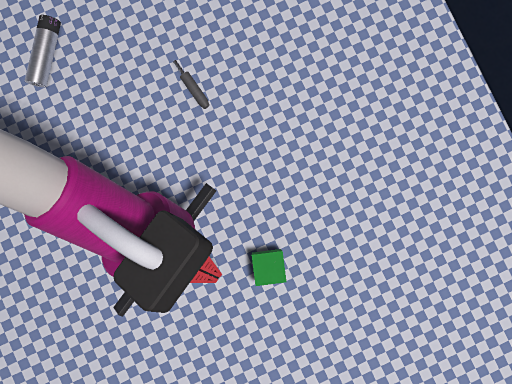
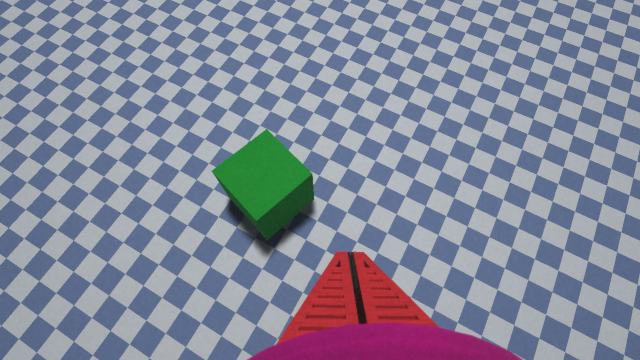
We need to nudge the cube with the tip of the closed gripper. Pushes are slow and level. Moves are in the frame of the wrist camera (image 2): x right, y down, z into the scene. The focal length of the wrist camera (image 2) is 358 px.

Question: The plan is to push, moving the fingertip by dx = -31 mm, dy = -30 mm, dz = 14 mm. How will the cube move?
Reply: It slides along with almost no turn.

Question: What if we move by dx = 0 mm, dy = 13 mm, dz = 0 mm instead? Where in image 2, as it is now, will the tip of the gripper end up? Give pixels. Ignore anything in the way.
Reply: (349, 302)

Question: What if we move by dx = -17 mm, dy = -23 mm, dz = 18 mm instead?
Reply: (306, 205)

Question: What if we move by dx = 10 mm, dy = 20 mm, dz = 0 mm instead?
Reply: (376, 320)
